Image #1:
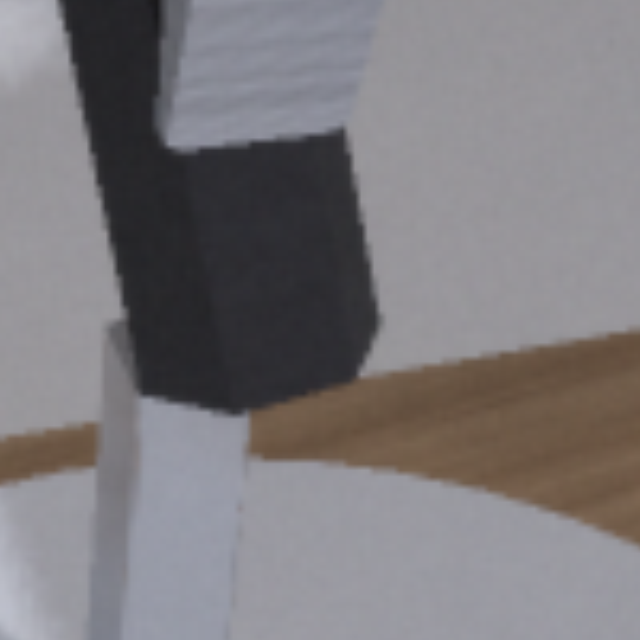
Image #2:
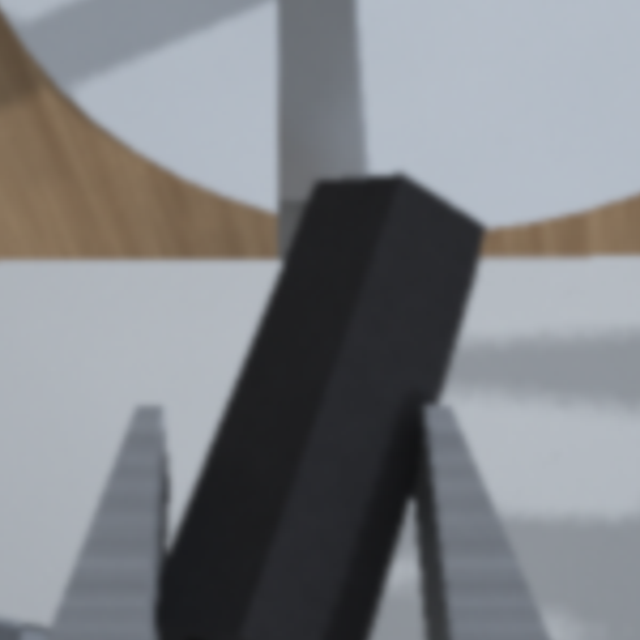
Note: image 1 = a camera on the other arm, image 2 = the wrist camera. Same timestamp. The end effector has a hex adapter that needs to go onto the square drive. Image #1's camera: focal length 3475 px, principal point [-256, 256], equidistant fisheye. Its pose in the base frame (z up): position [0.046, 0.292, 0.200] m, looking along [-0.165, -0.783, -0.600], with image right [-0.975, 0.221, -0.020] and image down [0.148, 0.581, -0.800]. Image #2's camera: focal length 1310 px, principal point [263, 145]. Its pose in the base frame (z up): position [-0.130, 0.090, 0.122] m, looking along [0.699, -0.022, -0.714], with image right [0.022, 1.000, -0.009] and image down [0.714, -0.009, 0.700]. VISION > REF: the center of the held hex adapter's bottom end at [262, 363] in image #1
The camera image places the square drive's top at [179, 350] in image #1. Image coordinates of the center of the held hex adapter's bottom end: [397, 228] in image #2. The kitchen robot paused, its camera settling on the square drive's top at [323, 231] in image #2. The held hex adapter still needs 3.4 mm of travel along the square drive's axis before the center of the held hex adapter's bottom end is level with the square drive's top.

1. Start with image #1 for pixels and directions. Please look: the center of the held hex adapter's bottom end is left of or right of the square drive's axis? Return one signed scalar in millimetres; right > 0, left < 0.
7
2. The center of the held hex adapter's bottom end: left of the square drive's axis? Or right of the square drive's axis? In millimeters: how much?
7 mm right
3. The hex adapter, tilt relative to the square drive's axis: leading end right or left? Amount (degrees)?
14.6° right
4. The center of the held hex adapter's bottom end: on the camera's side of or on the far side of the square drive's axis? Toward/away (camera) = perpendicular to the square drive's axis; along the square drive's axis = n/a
Camera's side
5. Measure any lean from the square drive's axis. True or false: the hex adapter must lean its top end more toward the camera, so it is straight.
True
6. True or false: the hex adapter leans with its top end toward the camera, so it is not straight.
False
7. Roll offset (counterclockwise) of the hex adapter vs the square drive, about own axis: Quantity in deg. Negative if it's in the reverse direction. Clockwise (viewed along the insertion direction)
-1.2
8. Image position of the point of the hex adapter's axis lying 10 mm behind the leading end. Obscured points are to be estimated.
[239, 242]
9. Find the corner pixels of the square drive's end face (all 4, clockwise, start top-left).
[102, 323], [216, 305], [256, 378], [139, 397]
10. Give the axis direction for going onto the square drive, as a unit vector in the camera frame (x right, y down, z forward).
[0.02, 0.80, 0.60]
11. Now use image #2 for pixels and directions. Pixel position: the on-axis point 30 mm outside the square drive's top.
[331, 492]
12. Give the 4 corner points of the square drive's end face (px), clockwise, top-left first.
[276, 200], [371, 199], [368, 261], [277, 262]
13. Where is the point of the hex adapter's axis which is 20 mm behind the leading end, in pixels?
[336, 406]
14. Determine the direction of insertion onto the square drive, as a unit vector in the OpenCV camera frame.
[0.01, -0.70, 0.71]
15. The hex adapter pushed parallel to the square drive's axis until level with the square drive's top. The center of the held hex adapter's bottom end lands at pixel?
[395, 203]
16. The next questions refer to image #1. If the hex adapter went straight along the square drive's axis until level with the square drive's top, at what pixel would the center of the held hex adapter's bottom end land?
[259, 398]
